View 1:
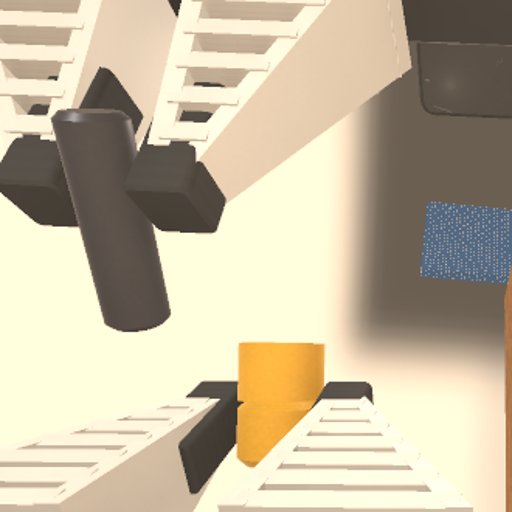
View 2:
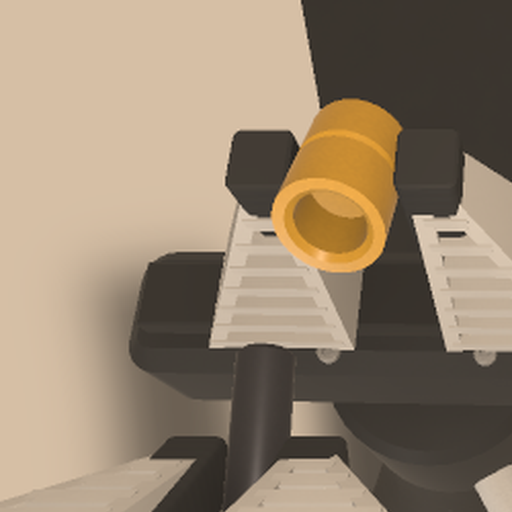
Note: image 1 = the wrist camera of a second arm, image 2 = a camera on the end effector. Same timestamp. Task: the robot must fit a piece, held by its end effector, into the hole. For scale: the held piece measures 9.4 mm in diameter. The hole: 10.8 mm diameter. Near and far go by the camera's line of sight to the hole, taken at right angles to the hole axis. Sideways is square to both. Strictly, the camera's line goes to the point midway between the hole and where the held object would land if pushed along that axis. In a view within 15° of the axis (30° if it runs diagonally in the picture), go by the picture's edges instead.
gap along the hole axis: 2.8 mm
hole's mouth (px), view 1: (282, 343)
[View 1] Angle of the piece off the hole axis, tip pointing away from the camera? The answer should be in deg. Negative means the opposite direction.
+26
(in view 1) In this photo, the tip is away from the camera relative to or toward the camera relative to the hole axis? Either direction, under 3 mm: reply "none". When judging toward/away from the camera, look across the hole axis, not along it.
toward
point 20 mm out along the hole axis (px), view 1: (284, 245)
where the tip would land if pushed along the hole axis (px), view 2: (271, 338)
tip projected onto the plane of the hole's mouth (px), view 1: (139, 339)
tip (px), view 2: (266, 350)
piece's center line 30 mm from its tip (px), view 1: (94, 127)
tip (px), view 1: (139, 322)
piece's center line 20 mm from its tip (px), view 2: (257, 470)
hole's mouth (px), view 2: (329, 227)
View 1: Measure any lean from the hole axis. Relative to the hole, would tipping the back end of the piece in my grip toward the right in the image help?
Yes
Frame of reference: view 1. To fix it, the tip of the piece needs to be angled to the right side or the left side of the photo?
It needs to be angled to the left side.
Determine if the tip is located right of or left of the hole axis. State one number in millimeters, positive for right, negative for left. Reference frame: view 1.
-23.3
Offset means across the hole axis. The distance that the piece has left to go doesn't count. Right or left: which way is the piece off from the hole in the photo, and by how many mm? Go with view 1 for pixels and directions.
Left, 23.3 mm
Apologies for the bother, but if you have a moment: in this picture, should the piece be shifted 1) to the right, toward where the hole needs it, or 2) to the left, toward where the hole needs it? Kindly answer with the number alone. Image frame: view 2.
1
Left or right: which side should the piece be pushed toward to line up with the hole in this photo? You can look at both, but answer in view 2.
right
